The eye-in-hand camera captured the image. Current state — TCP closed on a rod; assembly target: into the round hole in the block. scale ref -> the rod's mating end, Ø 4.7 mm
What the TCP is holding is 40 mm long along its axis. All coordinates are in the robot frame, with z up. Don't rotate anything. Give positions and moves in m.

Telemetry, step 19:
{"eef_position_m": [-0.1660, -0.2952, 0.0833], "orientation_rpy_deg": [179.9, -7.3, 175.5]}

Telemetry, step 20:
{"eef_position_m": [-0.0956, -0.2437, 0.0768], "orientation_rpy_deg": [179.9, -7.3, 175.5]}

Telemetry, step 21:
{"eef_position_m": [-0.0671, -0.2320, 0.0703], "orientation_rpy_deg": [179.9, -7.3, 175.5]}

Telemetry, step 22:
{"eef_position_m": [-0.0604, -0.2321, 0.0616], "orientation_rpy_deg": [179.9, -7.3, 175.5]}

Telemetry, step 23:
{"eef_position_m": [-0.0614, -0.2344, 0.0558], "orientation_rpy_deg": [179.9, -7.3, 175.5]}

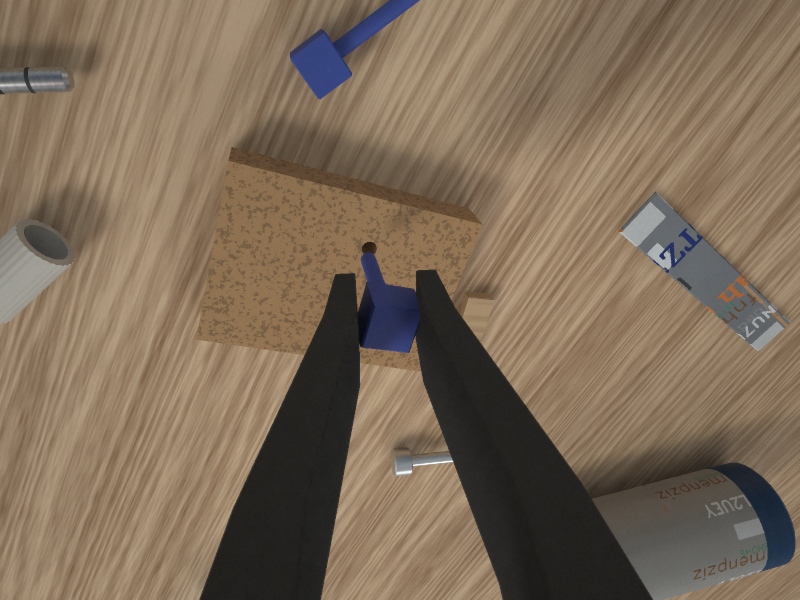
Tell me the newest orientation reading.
[179.9, -7.3, 175.5]
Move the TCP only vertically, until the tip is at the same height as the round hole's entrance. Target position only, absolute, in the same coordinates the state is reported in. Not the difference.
[-0.0614, -0.2344, 0.0450]
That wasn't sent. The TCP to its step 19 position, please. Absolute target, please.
[-0.1660, -0.2952, 0.0833]
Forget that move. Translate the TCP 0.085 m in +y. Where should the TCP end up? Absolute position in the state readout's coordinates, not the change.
[-0.0614, -0.1494, 0.0558]
